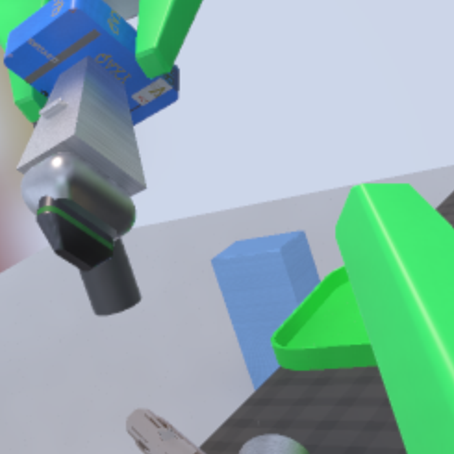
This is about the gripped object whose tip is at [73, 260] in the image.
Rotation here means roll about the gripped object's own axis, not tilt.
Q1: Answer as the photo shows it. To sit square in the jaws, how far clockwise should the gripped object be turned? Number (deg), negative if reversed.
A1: 14
